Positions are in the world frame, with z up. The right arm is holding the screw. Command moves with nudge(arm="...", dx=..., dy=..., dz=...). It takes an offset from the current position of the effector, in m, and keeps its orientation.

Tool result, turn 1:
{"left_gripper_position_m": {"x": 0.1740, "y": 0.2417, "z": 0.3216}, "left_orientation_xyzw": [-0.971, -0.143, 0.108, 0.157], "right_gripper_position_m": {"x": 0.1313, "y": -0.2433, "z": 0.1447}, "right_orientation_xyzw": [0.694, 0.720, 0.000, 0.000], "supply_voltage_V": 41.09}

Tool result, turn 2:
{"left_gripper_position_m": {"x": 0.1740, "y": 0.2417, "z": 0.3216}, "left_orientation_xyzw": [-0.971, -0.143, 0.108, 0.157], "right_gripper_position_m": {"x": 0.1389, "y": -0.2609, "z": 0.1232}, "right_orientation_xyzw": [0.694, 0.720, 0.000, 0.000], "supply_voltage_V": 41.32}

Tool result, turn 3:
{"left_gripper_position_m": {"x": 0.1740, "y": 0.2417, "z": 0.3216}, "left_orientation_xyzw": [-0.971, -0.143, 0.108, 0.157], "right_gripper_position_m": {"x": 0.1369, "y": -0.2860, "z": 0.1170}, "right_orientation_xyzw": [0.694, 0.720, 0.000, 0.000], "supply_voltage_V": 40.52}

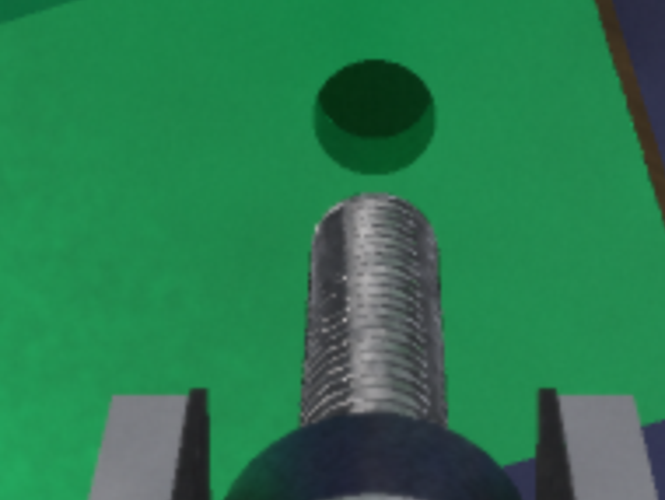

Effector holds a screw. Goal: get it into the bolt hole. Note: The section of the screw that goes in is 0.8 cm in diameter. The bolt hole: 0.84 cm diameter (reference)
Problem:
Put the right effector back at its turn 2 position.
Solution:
nudge(arm="right", dx=0.0020, dy=0.0251, dz=0.0062)

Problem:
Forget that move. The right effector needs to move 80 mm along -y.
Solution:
nudge(arm="right", dx=0.0000, dy=-0.0800, dz=0.0000)
